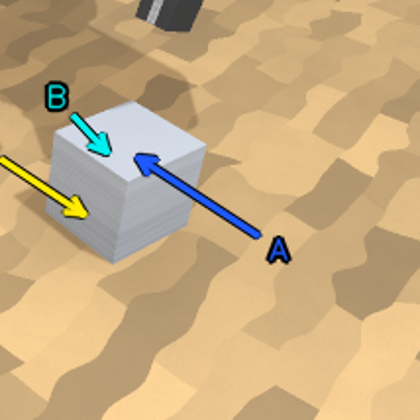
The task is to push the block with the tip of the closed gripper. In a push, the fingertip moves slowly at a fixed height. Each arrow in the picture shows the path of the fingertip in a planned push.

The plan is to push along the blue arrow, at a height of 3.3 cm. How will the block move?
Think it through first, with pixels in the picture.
The push goes from (257, 235) to (138, 157).
In the picture, it goes mostly left.
The center of mass is at (122, 179). Projected to the push's height, it's at (127, 151).
The push's line passes through the center of mass.
Pushing left, through the center of mass, slides it with almost no turn.
Answer: It slides along with almost no turn.
